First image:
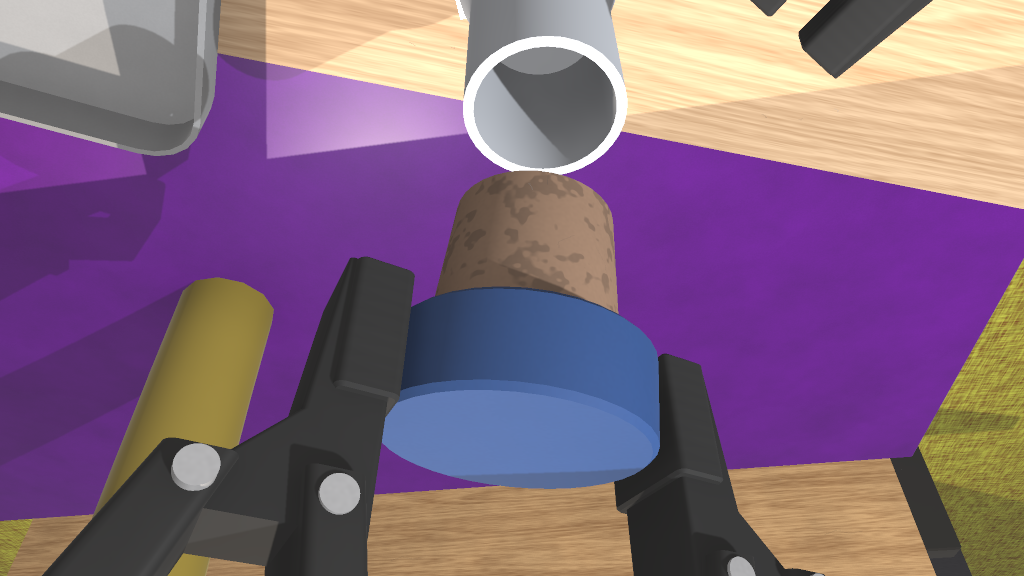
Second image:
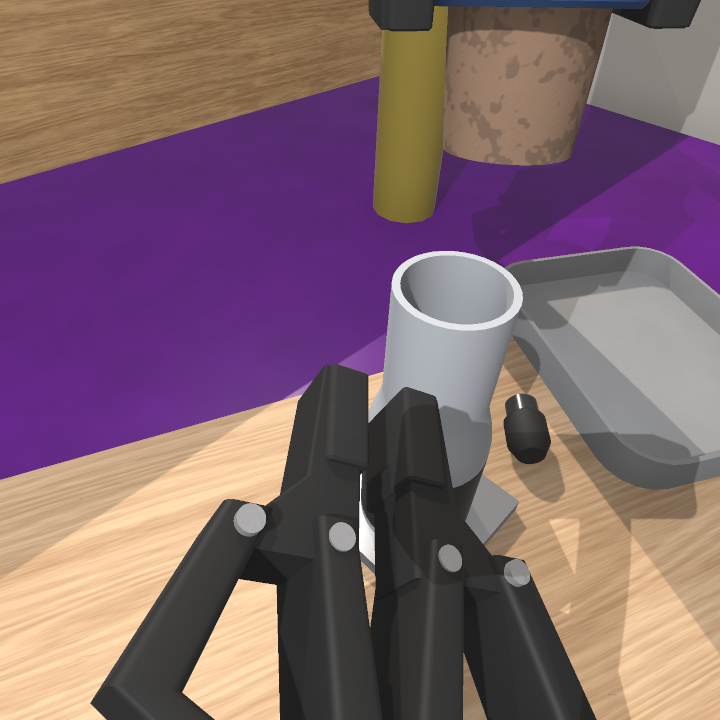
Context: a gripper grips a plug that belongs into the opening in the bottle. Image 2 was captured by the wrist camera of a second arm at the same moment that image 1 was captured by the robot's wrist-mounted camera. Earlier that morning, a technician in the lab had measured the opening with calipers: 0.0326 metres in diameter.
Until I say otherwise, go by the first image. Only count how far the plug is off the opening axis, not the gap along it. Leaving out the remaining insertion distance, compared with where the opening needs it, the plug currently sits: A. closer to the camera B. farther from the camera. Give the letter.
A
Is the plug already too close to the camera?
Yes
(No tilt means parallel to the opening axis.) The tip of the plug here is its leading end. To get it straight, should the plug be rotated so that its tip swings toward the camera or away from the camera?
Away from the camera
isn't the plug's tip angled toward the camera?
yes
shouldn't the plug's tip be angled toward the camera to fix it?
no
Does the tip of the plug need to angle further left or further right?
Further left
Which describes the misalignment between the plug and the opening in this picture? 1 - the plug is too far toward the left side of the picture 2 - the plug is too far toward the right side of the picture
1
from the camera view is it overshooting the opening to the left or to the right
to the left
